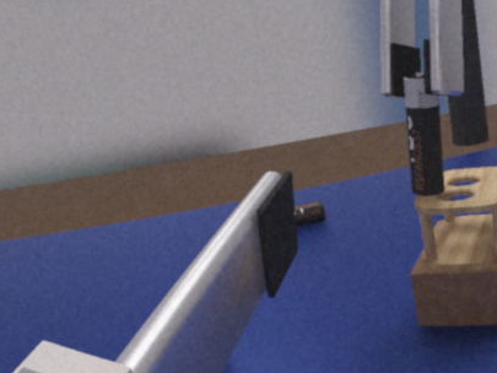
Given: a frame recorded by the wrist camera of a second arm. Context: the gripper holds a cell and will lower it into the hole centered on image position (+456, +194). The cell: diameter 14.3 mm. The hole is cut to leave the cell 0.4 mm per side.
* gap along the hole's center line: 1 mm
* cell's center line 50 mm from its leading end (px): [420, 76]
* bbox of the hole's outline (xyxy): [439, 189, 474, 200]

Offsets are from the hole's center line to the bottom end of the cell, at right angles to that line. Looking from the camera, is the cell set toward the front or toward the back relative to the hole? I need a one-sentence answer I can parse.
It is set toward the back.
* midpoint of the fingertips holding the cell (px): [422, 96]
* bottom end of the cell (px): [428, 191]
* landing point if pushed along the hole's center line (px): [428, 192]
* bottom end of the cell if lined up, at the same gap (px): [456, 192]
